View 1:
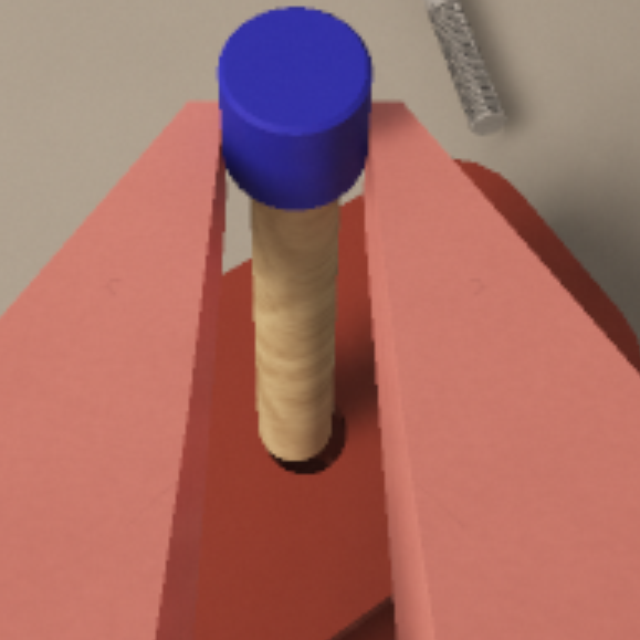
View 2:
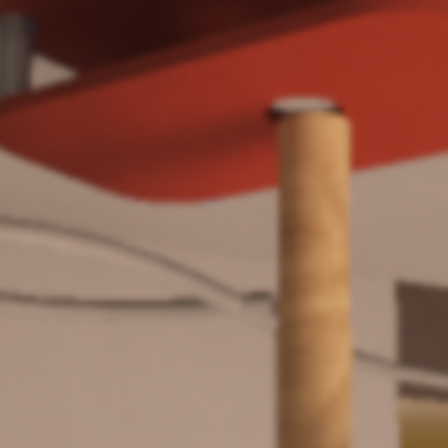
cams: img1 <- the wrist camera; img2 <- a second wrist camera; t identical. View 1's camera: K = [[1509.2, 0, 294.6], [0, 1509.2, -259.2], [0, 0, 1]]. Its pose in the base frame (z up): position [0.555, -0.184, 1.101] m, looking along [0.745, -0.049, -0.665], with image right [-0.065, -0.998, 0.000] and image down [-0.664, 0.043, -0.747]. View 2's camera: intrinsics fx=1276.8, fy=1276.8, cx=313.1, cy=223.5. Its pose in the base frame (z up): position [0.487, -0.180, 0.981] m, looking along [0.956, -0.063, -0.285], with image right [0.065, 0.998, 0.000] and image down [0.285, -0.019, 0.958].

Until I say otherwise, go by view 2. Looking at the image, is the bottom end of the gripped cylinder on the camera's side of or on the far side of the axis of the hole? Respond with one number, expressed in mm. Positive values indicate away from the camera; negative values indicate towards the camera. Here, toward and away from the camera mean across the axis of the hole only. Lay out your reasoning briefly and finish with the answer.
View 2: tip at (313, 125), hole at (304, 113)
View 1: tip at (295, 423), hole at (305, 431)
Let g be the gap along the axis, d the offset away from view 2's camera, and s the offset to the right in view 2
s ≈ 1.2 mm
In view 2 it looks 1.4 mm out along the axis: 0.93 g + 0.37 d = 1.4
In view 1 it looks 0.9 mm out along the axis: 0.4 g + 0.92 d - 0.01 s = 0.9
Solving: g = 1.3 mm, d = 0.4 mm
=> 0.4
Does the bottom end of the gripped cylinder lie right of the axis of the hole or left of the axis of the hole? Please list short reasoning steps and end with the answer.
Tip at (313, 125), hole at (304, 113)
Gap along the axis ≈ 1.4 mm
Pushed straight in, it lands at (313, 114)
Its miss has a component of 9.5 px right
Scale that way ≈ 8.17 px/mm
Offset = 9.5 / 8.17 = 1.2 mm
=> right
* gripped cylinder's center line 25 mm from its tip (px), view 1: (295, 318)
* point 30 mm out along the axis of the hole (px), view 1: (306, 304)
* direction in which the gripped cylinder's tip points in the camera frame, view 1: [0.00, 0.75, 0.67]
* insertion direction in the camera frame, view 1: [0.00, 0.75, 0.67]
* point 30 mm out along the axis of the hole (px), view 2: (303, 356)
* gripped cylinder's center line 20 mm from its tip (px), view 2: (313, 284)
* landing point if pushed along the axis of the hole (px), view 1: (295, 428)
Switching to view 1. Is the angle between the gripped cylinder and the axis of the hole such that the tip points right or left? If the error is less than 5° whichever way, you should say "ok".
ok
